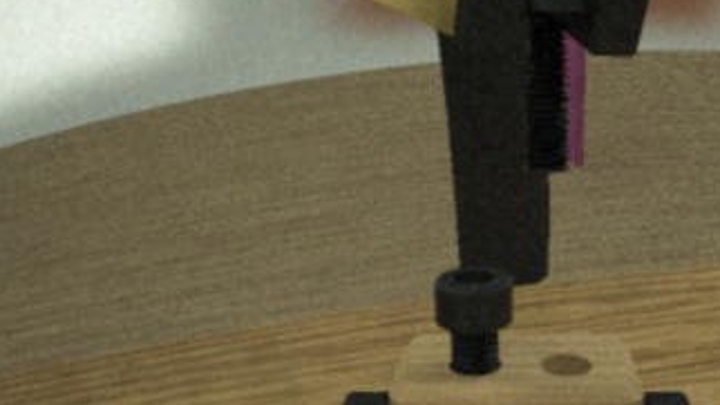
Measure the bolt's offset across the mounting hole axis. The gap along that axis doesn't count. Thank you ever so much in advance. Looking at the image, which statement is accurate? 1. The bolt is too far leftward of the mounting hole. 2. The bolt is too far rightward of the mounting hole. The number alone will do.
1
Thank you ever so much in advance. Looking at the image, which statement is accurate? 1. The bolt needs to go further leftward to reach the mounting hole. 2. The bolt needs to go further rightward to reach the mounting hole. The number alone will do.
2
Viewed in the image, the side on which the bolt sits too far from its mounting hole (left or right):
Left
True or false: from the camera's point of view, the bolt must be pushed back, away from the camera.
False
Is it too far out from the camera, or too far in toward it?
Too far out from the camera, 15.0 mm.
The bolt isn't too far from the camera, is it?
Yes, it is.
